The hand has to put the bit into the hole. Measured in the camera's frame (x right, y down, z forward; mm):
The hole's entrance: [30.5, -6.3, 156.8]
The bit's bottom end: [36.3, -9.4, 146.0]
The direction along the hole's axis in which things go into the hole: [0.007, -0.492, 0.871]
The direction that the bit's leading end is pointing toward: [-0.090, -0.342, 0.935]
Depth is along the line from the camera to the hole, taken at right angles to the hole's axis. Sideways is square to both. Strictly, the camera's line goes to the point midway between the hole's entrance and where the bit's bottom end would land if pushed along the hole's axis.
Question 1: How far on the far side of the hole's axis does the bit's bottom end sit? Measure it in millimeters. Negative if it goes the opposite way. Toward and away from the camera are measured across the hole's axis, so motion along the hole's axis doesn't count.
-4.7

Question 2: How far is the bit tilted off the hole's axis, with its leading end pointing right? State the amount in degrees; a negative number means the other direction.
-9

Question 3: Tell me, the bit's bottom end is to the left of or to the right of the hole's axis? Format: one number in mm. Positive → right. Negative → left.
8.7

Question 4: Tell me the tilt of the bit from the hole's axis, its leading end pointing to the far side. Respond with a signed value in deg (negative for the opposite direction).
6
